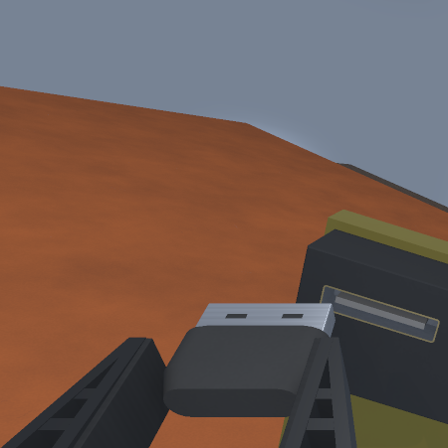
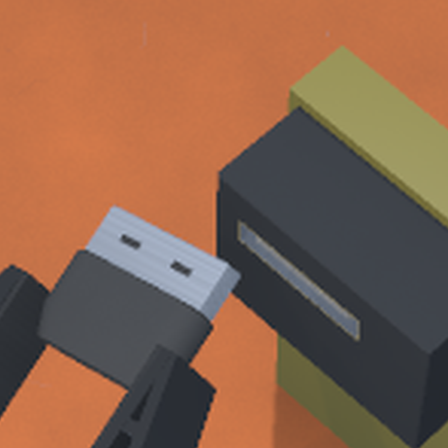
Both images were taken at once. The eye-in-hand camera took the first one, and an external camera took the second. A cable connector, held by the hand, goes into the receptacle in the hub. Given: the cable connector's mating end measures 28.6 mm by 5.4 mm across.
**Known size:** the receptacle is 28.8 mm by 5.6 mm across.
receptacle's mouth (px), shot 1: [379, 314]
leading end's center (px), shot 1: [272, 311]
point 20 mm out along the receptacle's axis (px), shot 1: [355, 346]
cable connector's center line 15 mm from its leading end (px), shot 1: [253, 357]
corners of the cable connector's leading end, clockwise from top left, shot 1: [208, 302], [332, 302], [335, 320], [215, 320]
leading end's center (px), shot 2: [176, 239]
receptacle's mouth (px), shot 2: [298, 280]
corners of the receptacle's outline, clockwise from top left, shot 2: [240, 222], [358, 322], [357, 339], [240, 239]
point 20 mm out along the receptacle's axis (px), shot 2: [217, 349]
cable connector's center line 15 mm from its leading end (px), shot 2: [131, 309]
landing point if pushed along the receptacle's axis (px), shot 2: [206, 214]
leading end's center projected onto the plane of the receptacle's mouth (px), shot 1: [286, 301]
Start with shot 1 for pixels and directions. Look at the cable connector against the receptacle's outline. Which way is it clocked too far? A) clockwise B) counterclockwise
B
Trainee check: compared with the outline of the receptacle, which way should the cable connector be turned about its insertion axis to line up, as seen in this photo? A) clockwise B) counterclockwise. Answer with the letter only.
A
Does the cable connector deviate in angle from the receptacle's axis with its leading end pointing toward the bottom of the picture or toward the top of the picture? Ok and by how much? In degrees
21° up
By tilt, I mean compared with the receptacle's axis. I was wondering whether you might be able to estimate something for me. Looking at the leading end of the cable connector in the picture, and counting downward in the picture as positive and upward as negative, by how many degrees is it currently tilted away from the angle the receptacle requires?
-21°
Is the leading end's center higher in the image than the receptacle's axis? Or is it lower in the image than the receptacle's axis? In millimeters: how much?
3 mm higher
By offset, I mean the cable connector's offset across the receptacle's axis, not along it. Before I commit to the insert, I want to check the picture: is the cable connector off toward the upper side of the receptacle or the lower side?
It's off toward the upper side in the picture.
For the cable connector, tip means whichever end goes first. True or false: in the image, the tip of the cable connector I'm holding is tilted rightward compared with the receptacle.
False
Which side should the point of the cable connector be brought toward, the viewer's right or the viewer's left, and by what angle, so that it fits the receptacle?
The viewer's right, 4°
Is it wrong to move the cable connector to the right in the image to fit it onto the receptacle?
No
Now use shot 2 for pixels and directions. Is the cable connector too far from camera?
Yes
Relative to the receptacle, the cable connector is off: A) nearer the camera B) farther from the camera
B
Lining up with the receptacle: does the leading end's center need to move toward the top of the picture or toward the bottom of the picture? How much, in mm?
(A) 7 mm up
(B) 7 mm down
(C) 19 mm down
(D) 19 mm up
C
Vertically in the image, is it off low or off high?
High
